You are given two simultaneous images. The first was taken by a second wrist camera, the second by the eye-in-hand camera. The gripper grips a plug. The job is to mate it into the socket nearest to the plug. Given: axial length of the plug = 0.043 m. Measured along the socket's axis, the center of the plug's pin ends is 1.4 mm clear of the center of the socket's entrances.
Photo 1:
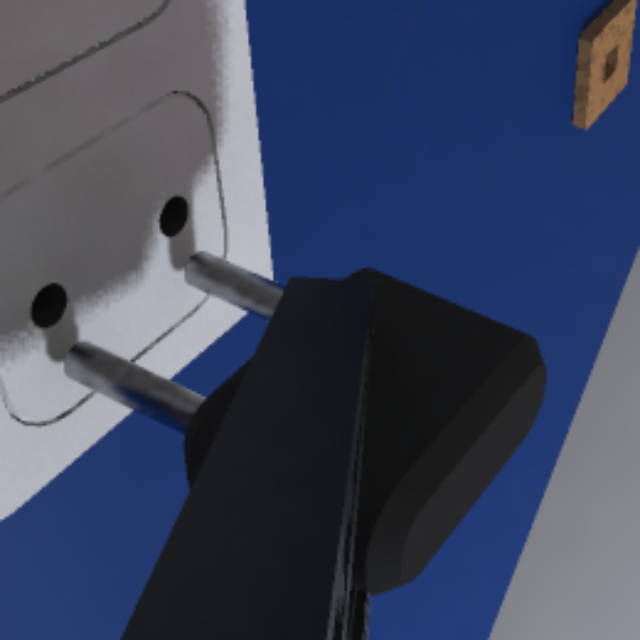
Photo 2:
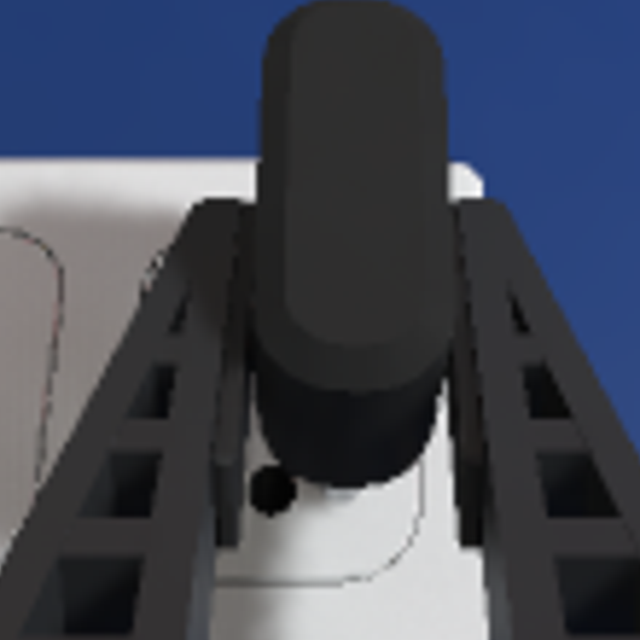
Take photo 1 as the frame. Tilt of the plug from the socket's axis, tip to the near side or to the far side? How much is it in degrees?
near side, 1.2°
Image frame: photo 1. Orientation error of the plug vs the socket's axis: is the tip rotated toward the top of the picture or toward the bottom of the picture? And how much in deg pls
up, 1.1°
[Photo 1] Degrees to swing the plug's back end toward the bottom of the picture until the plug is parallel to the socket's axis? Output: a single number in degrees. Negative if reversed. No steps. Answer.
-1.1
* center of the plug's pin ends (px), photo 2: (341, 383)
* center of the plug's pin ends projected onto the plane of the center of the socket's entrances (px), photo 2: (341, 389)
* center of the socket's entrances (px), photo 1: (114, 259)
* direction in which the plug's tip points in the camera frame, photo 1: [-0.88, -0.39, 0.26]
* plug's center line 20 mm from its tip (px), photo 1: (286, 379)
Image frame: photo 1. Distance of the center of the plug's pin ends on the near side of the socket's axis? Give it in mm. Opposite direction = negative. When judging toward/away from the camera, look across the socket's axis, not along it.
-5
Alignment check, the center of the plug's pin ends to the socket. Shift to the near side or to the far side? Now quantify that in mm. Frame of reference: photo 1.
near side, 5 mm
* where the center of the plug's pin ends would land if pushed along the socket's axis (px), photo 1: (127, 305)
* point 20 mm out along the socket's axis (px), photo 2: (266, 304)
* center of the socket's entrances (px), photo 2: (274, 392)
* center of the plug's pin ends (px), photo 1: (137, 310)
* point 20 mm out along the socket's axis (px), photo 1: (268, 324)
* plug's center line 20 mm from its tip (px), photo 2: (346, 294)
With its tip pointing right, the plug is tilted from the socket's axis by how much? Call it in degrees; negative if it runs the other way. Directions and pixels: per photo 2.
-1.6
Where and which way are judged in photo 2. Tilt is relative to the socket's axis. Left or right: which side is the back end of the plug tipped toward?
Right
